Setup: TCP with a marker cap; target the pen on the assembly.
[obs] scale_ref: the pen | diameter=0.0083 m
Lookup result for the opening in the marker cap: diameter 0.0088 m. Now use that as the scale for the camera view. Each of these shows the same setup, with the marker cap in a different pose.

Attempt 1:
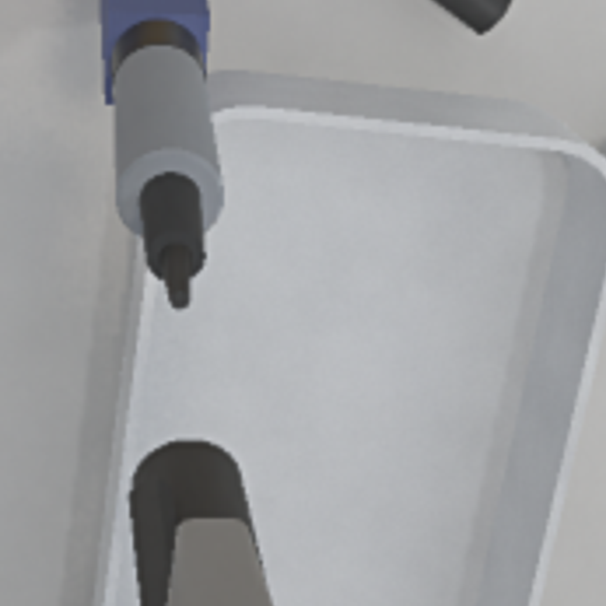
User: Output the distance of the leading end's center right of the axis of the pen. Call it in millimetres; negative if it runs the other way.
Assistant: -1.1
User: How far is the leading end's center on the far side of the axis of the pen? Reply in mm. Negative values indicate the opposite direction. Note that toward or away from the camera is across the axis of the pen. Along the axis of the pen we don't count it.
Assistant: 7.5
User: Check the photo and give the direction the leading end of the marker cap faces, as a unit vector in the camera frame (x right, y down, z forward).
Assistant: [-0.06, -0.42, 0.90]
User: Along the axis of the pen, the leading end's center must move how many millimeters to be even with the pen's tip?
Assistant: 24.4 mm

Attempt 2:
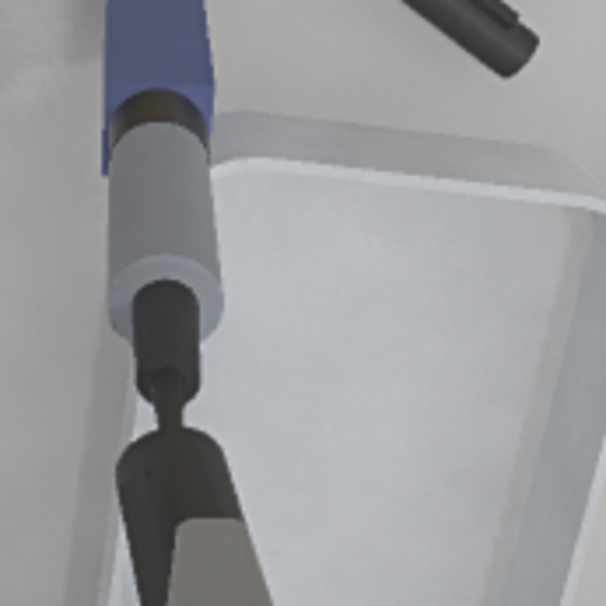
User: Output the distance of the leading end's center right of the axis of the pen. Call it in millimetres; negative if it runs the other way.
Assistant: -0.2
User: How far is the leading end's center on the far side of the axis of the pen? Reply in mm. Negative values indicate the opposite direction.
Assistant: 0.1
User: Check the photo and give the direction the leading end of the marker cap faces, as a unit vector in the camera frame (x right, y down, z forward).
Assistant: [-0.14, -0.49, 0.86]
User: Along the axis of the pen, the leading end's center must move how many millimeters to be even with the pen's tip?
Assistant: 5.2 mm

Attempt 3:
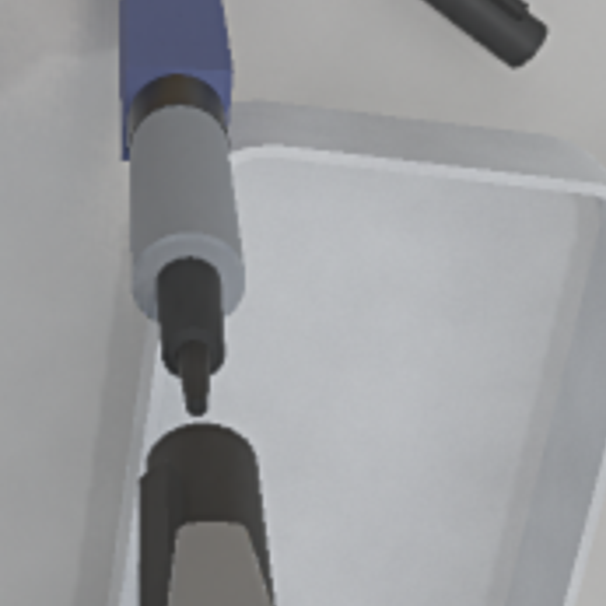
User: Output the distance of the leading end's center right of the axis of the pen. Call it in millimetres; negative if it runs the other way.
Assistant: 0.0
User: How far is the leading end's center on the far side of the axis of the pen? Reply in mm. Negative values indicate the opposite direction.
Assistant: 0.0
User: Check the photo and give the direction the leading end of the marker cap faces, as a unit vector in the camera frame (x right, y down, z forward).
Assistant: [0.00, -0.49, 0.87]
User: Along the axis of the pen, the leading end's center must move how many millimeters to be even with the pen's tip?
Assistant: 10.0 mm

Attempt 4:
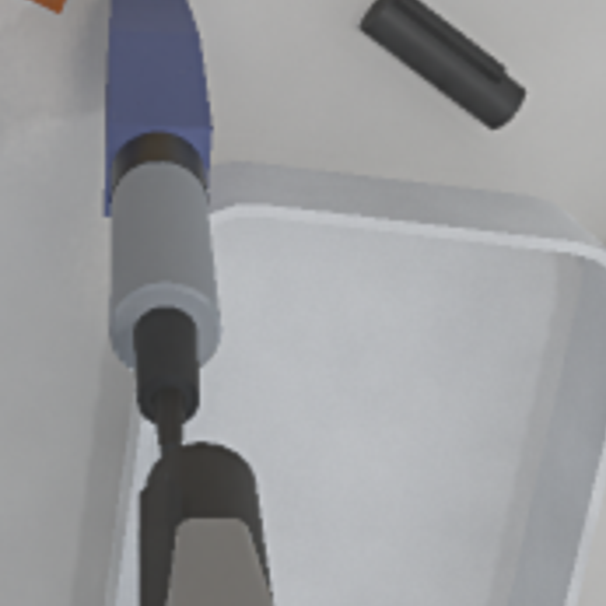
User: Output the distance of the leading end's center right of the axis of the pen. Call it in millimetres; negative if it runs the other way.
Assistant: 3.0
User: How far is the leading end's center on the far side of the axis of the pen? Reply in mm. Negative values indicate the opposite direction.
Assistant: -2.9
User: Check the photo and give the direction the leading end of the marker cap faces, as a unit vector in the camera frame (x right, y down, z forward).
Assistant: [0.00, -0.41, 0.91]
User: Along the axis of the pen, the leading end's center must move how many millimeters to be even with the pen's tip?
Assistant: 10.7 mm
